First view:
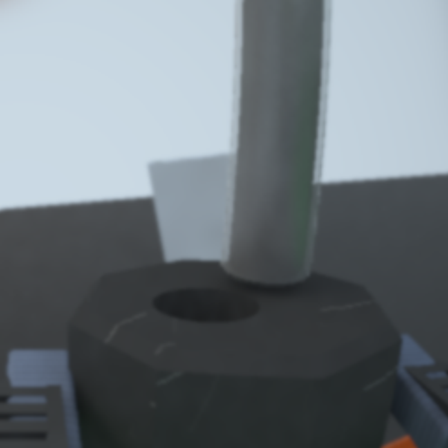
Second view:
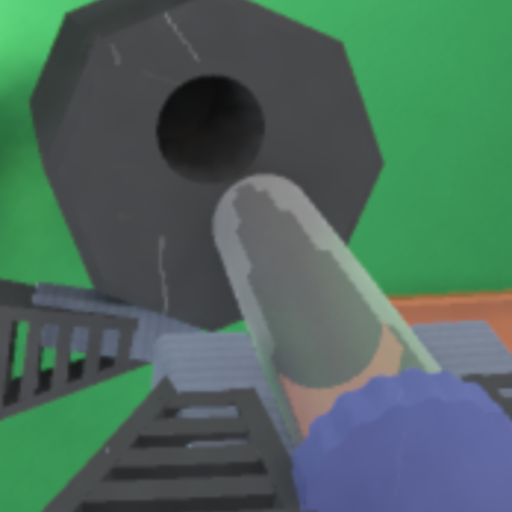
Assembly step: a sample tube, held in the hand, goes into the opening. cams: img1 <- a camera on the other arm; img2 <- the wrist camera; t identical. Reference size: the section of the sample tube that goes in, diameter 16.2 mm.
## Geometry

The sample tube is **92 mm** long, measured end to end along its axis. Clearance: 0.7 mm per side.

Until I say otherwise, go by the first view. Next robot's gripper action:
Swing the sample tube's tail end 2° to the left and 5° away from the viewer, pivoting on its tip. Shift the sample tube 9.7 mm to the left and 14.0 mm toward the viewer. Then slide it straight in.
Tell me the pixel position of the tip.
(264, 271)
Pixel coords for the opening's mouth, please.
(206, 304)
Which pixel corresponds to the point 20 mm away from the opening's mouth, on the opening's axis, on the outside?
(211, 180)
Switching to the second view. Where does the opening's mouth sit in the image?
(211, 129)
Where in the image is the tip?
(262, 222)
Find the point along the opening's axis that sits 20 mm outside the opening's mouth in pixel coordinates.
(239, 154)
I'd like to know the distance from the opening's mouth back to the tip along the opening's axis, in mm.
2.1 mm
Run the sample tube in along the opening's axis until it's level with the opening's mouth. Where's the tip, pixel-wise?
(259, 219)
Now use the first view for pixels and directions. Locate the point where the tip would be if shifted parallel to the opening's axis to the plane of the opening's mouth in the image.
(264, 283)
